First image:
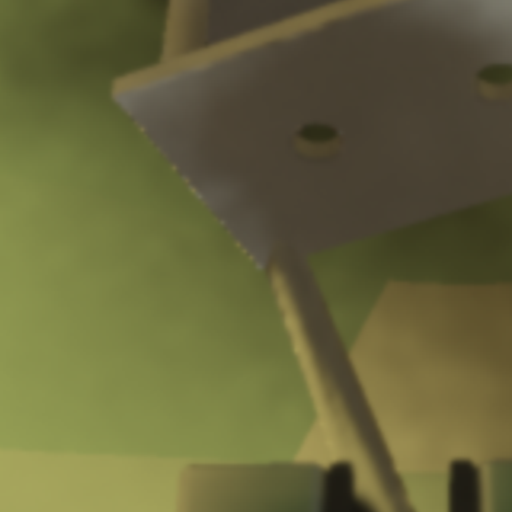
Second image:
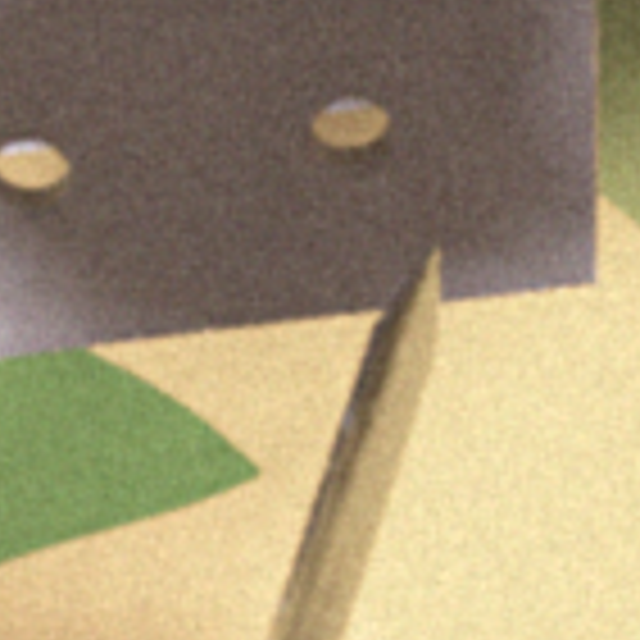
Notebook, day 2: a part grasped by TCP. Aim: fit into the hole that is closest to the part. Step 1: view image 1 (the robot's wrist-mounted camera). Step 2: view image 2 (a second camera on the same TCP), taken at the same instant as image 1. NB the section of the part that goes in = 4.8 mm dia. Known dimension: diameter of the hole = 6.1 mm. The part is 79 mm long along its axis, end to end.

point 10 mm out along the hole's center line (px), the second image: [361, 226]
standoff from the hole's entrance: 13.7 mm
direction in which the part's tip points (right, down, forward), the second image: [0.31, -0.90, 0.31]
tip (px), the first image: [277, 242]
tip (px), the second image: [434, 250]
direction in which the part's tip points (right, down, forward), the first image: [-0.27, -0.39, 0.88]
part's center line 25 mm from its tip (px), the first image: [315, 338]
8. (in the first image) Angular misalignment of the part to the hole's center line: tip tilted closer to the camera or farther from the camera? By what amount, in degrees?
27 degrees farther
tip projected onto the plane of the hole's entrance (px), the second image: [417, 129]
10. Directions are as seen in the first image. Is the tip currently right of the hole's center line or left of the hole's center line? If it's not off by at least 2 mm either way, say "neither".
left
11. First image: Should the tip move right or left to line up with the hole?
right
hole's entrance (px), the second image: [352, 139]
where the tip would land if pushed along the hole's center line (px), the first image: [282, 156]
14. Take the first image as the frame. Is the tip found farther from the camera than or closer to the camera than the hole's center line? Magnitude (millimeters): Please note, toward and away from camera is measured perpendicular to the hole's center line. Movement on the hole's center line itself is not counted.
2.5 mm farther
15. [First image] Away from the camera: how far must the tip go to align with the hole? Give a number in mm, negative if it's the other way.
-2.5
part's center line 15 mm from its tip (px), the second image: [371, 438]
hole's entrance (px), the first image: [316, 144]
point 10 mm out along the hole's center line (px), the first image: [314, 206]
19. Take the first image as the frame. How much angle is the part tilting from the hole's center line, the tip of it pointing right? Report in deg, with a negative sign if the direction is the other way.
-11
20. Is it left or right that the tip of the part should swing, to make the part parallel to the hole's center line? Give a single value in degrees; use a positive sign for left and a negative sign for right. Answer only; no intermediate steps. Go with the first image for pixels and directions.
-11
